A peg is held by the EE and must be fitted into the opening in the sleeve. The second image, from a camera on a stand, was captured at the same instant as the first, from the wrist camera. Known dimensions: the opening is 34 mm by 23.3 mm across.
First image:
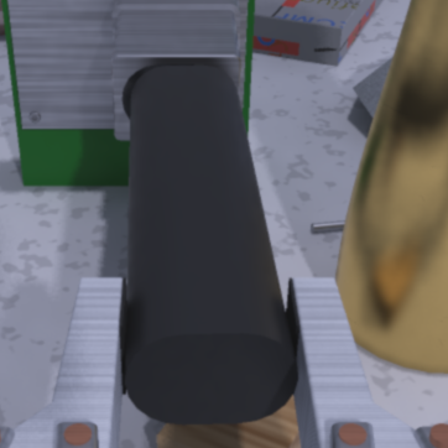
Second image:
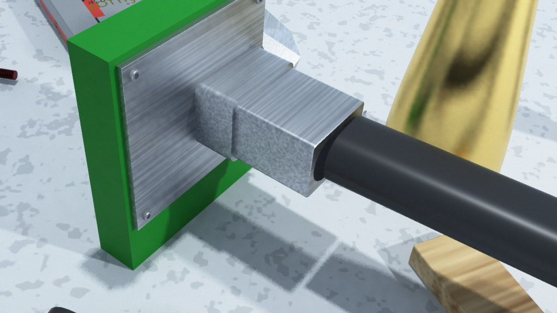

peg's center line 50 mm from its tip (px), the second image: (455, 196)
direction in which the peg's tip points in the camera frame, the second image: [-0.83, -0.39, 0.40]
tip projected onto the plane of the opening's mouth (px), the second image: (339, 144)

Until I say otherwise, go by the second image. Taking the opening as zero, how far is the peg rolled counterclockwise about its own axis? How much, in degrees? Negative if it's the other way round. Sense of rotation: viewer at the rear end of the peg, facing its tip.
0

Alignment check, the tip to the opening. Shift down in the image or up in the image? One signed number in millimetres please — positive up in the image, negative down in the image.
-2.4

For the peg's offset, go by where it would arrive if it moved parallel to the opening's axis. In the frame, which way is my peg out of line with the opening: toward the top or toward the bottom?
top
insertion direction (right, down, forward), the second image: [-0.81, -0.44, 0.39]
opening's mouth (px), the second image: (336, 149)
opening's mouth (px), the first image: (176, 99)
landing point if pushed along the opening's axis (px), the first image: (184, 97)

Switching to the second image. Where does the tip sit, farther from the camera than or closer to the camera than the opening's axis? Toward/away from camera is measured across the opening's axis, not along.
farther

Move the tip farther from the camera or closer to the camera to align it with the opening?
closer
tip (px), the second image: (344, 147)
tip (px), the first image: (184, 100)

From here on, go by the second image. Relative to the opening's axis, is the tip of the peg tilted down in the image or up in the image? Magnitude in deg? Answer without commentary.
down, 3°
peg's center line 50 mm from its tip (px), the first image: (192, 177)
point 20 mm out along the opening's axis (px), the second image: (377, 170)
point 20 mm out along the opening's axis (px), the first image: (175, 129)
